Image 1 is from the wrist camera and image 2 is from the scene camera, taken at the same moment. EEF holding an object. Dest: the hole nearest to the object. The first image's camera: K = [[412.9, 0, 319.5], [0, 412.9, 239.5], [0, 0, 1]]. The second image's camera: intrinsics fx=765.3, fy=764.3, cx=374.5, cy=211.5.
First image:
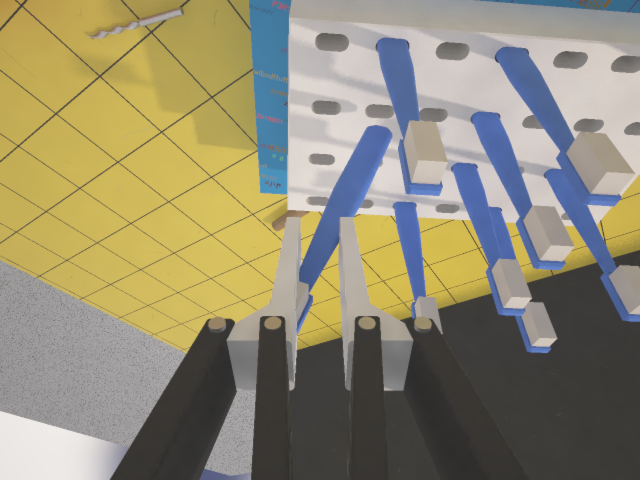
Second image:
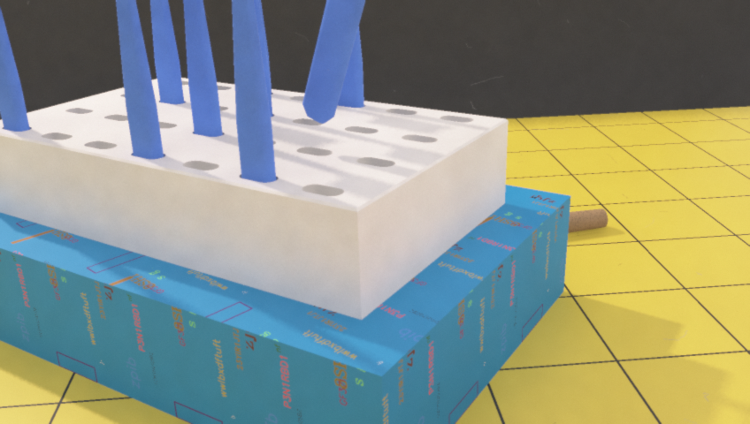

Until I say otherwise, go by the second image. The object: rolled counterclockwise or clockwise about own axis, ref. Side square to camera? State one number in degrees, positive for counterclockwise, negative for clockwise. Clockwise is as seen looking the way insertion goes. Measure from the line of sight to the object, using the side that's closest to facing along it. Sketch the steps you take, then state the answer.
Across its leading end, its midline runs from (307, 113) to (325, 123)
Square to the camera, that would run from (305, 115) to (326, 121)
So it's rolled about 29° clockwise
=> -29
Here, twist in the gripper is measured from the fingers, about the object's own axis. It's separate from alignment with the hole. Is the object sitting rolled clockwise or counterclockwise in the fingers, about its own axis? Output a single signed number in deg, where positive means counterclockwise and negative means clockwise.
-2
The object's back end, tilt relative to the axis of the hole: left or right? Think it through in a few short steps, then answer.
Leading end at (316, 118)
30 mm back along its center line: (333, 49)
If it were straight, that would be at (311, 42)
The difference has a component of 21.1 px right
At about 2.62 px/mm, that's 21.1 / 2.62 = 8.1 mm
Its back end leans asin(8.1 / 30) = 16° that way, so its leading end points left
=> right
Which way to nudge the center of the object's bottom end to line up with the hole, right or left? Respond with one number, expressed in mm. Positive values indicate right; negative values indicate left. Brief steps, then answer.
Leading end at (316, 118), hole at (314, 151)
Gap along the axis ≈ 13.2 mm
Pushed straight in, it lands at (318, 149)
Its miss has a component of 3.5 px right
Scale that way ≈ 2.47 px/mm
Offset = 3.5 / 2.47 = 1.4 mm
=> -1.4
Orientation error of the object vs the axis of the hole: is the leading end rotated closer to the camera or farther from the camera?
farther
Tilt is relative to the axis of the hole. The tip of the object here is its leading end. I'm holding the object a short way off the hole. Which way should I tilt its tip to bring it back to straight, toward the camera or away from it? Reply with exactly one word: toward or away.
toward
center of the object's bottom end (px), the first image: (380, 129)
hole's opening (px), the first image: (379, 111)
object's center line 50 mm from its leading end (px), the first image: (351, 187)
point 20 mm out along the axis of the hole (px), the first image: (382, 133)
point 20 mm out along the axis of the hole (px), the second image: (311, 103)
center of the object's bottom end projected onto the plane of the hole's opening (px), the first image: (378, 115)
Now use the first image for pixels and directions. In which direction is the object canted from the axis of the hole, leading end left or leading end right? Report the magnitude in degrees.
right, 19 deg
